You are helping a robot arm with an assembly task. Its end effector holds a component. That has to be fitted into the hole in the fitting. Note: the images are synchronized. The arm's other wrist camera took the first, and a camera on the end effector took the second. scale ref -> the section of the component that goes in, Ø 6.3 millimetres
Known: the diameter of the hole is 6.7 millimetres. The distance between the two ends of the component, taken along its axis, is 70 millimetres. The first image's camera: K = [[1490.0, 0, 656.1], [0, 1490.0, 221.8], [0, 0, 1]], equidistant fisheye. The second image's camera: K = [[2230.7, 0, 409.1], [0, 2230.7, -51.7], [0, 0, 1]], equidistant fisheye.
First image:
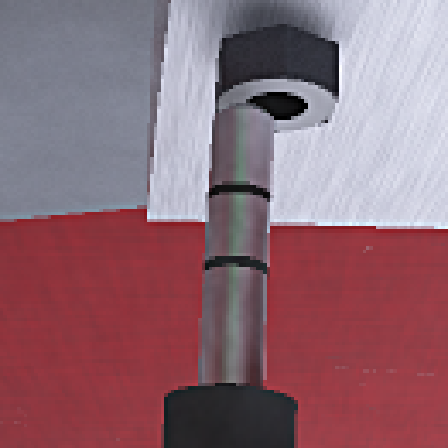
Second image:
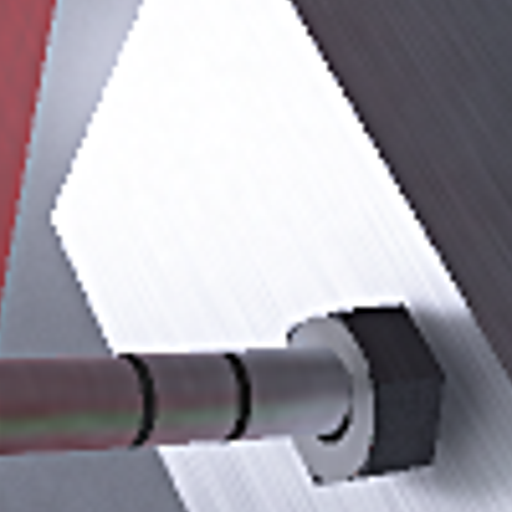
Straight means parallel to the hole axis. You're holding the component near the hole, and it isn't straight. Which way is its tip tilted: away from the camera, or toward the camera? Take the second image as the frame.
away
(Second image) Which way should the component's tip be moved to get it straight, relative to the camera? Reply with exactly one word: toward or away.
toward
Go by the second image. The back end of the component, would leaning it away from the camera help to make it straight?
Yes
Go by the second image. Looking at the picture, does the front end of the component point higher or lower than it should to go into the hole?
lower
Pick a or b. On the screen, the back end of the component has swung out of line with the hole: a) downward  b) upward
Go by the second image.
b
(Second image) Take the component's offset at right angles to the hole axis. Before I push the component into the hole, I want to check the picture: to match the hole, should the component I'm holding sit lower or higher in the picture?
lower
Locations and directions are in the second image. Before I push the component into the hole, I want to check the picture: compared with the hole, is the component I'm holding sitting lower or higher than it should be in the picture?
higher
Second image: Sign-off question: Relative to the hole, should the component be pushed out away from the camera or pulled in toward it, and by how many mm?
Out away from the camera, 3.8 mm
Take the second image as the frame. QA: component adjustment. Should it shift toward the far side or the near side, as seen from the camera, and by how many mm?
Far side, 3.8 mm
